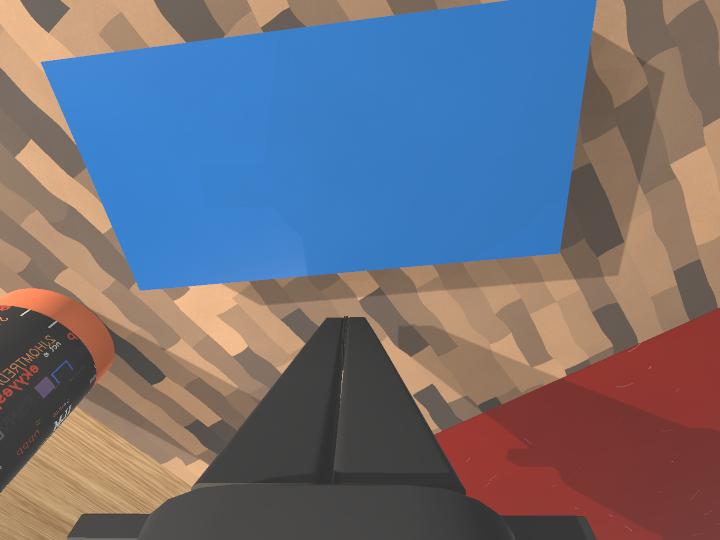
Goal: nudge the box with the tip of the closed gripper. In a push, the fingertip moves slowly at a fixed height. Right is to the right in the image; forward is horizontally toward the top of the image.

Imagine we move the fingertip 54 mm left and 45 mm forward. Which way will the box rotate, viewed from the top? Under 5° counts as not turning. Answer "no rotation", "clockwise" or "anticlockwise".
clockwise
